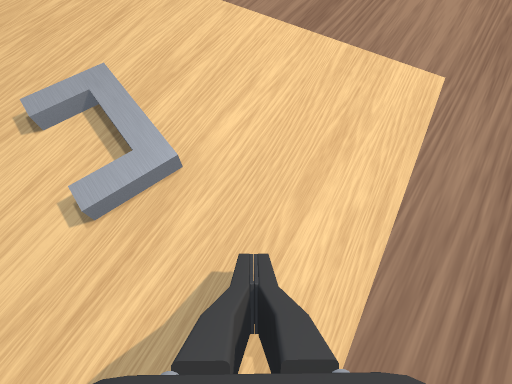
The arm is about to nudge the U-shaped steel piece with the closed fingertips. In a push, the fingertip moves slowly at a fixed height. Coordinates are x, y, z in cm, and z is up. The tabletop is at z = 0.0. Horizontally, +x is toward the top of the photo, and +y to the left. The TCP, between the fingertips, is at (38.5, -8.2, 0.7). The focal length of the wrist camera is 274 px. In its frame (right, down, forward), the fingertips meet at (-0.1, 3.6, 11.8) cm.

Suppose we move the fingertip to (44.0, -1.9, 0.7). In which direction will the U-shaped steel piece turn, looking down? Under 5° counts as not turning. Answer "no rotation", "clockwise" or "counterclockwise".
no rotation
